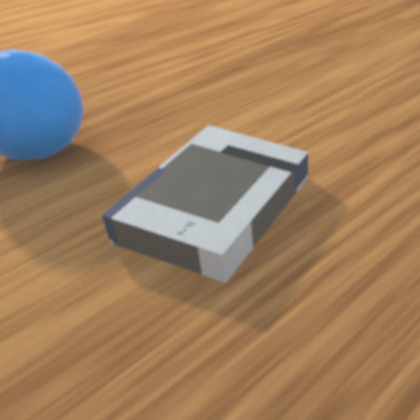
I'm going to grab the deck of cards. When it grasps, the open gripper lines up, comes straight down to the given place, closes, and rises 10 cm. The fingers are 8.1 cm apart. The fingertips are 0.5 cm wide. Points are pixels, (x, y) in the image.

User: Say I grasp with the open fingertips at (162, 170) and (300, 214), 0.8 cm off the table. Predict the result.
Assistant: It's held firmly, and lifts cleanly.
